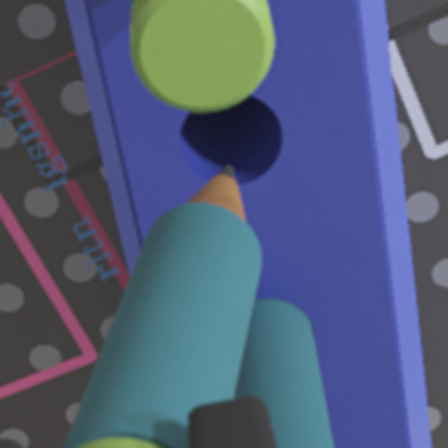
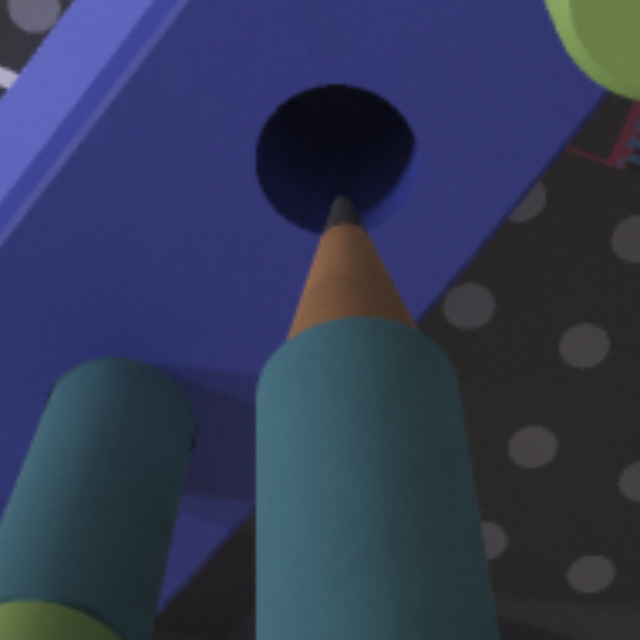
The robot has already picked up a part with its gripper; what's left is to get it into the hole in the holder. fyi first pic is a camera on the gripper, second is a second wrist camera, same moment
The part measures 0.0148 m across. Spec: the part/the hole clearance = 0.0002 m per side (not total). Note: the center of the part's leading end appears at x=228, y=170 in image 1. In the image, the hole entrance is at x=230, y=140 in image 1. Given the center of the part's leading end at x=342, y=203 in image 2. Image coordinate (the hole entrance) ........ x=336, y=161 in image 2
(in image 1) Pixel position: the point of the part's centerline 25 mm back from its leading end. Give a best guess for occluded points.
x=205, y=246
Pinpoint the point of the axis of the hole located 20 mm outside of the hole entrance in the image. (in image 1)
x=238, y=206
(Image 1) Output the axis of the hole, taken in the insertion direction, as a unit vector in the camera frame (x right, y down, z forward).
[0.01, -0.55, 0.83]
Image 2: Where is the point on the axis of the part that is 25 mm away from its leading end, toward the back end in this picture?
x=355, y=372
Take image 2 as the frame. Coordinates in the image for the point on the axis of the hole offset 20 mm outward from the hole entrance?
x=332, y=242
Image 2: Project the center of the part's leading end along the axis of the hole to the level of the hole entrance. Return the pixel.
x=343, y=167
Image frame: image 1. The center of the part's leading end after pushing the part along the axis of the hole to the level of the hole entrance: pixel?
x=224, y=140
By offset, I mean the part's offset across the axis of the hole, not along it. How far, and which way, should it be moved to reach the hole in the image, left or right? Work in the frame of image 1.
1 mm right
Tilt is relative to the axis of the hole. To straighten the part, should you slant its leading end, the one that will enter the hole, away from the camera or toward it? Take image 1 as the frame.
toward
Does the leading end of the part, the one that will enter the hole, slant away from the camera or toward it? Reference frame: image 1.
away
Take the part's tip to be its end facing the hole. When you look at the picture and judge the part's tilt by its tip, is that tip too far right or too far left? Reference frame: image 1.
The tip is too far right.
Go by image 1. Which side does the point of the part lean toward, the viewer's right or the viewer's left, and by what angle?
The viewer's right, 9.1°
